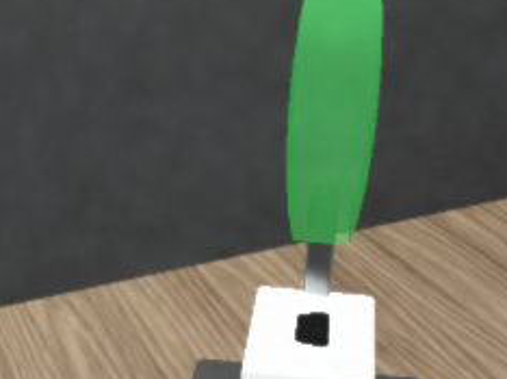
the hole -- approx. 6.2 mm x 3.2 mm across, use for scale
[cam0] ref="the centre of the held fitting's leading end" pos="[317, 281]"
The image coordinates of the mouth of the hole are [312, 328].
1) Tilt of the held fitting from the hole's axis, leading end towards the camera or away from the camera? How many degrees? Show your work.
If it were straight, the held fitting would be seen about 61° from end-on
It's seen about 61° from end-on
Its back end leans 61 - 61 = 0°
So: 0°
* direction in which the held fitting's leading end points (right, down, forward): [-0.09, 0.91, 0.40]
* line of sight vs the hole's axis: 58°
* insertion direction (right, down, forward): [-0.09, 0.91, 0.40]
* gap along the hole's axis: 5.0 mm
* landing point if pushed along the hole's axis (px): [312, 328]
